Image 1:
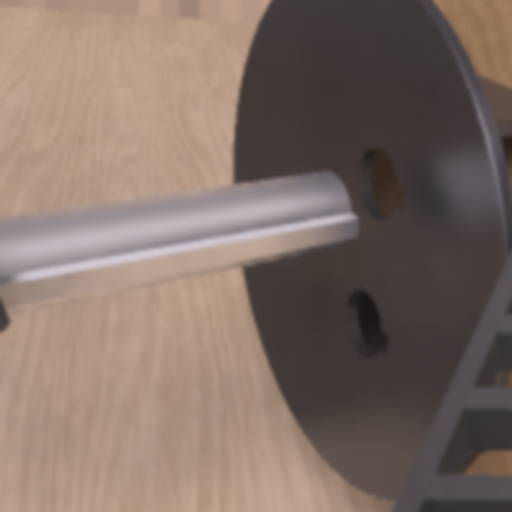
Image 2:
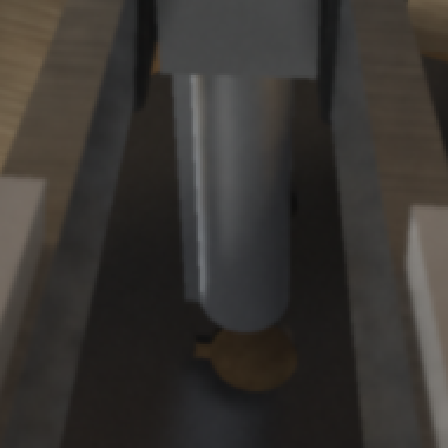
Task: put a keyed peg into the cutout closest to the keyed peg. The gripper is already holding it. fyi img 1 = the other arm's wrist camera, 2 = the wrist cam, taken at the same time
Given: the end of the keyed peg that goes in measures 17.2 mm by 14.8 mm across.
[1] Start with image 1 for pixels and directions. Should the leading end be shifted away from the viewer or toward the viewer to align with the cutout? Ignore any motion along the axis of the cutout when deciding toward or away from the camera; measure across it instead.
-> away
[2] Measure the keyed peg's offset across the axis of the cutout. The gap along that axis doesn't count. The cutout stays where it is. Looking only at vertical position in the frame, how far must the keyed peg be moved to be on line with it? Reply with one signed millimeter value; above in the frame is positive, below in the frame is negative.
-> +3.8 mm
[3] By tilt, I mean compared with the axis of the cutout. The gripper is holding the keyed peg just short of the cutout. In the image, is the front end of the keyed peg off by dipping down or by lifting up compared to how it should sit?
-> up
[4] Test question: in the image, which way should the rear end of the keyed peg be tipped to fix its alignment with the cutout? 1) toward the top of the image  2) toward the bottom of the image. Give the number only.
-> 1
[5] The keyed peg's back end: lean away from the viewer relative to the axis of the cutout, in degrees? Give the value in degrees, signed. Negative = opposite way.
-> -2
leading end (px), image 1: (331, 209)
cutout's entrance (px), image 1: (377, 183)
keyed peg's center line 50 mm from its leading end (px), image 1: (51, 258)
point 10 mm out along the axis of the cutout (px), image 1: (333, 189)
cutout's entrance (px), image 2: (253, 350)
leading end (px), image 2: (244, 293)
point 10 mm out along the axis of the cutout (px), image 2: (256, 316)
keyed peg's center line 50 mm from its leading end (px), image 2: (242, 86)
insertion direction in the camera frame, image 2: [-0.01, 0.78, 0.62]
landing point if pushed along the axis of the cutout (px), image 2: (241, 332)
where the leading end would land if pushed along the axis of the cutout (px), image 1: (381, 202)
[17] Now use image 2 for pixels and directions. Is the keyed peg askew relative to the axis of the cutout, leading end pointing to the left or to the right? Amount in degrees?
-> right, 3°
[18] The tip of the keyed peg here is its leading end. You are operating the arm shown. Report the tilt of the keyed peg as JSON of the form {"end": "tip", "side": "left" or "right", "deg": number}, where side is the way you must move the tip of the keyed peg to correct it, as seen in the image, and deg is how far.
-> {"end": "tip", "side": "left", "deg": 3}
